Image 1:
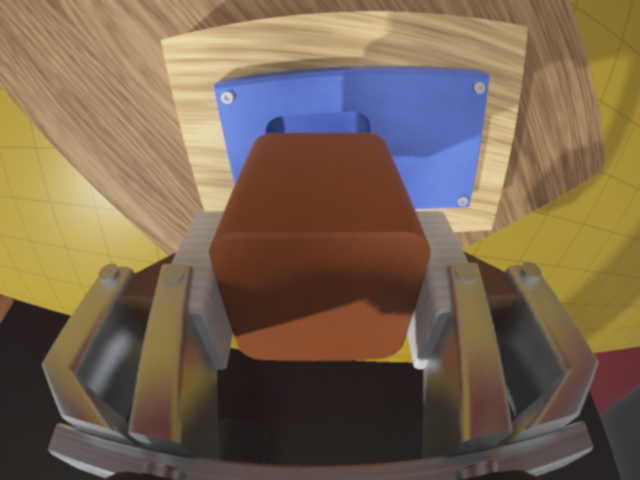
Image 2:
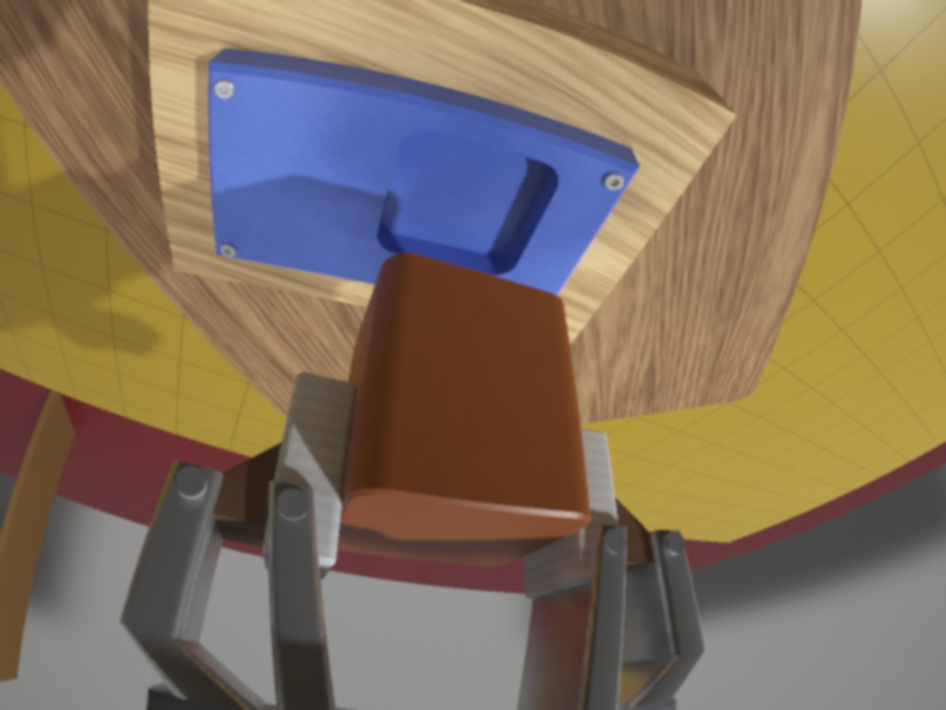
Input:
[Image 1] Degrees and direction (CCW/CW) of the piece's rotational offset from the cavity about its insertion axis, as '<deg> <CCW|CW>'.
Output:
4.0 CW

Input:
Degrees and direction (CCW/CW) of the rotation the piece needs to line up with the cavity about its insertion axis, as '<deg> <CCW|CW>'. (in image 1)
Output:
4.0 CCW

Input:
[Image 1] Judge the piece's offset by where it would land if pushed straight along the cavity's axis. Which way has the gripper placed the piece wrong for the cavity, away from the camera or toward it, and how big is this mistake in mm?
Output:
Toward the camera, 6.4 mm.

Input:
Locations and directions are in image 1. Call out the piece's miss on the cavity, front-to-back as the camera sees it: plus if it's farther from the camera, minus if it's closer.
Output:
-6.4 mm

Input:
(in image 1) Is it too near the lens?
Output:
Yes
